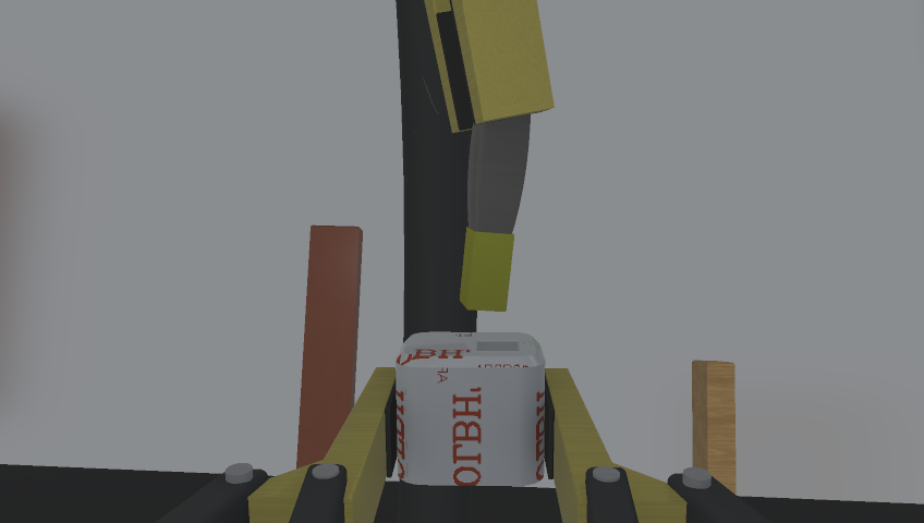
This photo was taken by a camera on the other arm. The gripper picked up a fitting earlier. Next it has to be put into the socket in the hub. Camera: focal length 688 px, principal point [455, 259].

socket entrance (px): [498, 345]
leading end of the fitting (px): [482, 306]
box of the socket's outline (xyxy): [477, 340, 519, 350]
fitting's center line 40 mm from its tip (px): [499, 139]
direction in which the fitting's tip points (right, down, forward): [-0.10, 0.99, 0.14]
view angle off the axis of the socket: 75.4°
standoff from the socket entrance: 10 mm
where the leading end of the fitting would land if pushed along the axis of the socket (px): [482, 344]
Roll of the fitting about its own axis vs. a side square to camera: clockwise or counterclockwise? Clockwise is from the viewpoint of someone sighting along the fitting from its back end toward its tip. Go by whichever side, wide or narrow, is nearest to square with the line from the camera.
counterclockwise
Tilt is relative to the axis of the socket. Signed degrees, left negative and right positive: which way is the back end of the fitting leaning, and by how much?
+5.9°
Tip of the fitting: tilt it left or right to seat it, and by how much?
Right by 5.9°
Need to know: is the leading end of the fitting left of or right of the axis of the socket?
left
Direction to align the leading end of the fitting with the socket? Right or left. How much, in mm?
right, 4 mm
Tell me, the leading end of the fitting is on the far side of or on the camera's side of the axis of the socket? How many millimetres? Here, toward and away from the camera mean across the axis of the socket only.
0 mm
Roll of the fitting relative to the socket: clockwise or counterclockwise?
counterclockwise
